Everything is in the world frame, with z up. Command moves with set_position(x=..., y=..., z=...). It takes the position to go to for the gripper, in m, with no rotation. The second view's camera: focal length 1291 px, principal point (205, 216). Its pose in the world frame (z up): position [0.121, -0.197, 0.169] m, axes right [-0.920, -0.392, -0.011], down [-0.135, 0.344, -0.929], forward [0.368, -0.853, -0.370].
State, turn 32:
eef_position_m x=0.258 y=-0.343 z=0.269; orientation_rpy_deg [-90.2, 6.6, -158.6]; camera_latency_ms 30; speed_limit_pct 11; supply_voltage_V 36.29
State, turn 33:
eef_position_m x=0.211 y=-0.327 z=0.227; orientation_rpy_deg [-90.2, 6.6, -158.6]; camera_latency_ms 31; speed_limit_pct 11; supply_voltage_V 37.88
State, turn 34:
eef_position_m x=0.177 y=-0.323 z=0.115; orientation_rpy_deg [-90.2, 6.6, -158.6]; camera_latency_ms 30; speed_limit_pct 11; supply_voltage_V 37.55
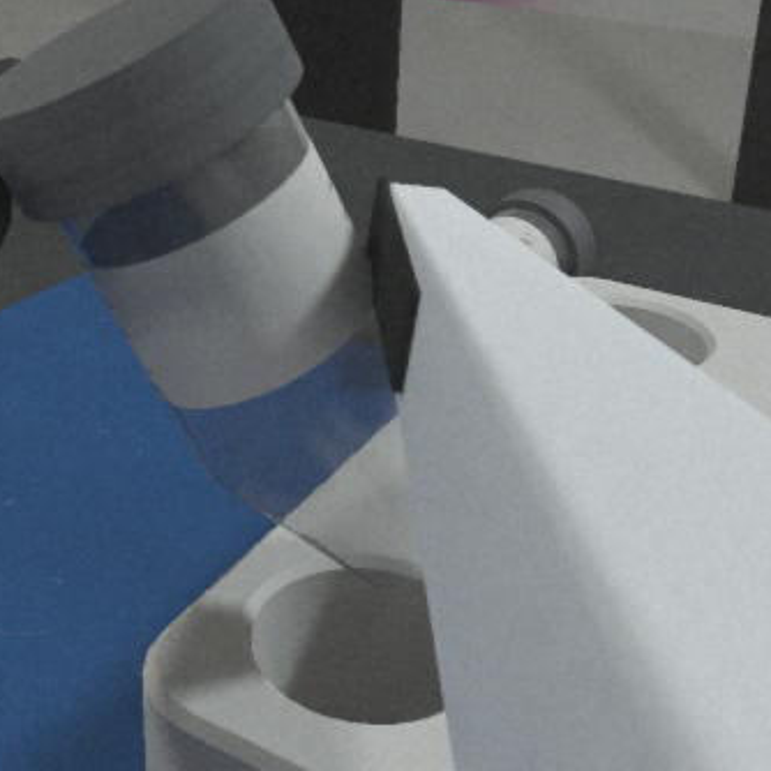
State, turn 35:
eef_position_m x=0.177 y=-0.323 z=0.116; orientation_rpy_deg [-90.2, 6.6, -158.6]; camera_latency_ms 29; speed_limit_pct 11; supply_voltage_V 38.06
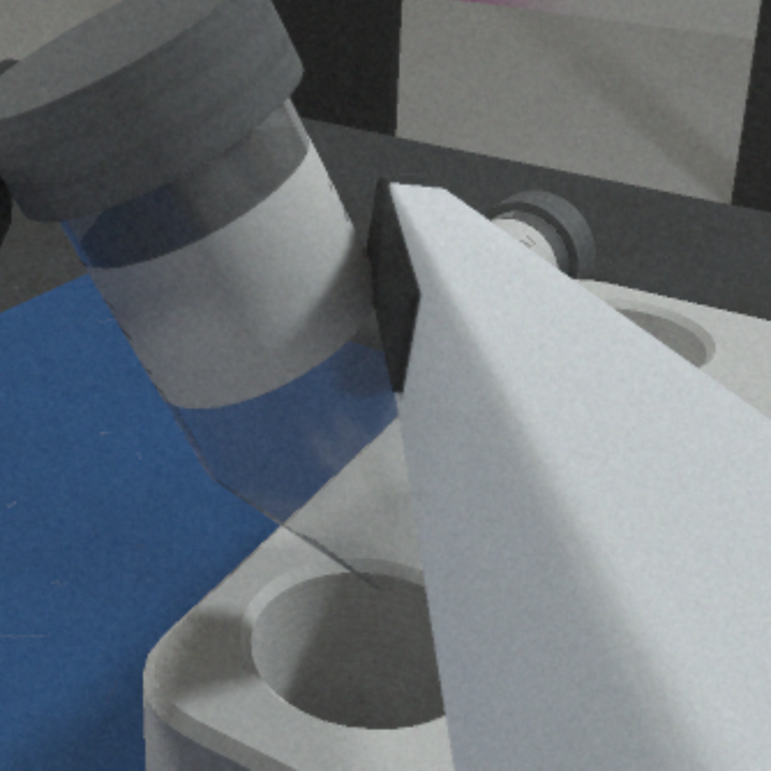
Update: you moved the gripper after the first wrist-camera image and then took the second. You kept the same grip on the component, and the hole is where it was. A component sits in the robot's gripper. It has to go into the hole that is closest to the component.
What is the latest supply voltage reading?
38.06 V
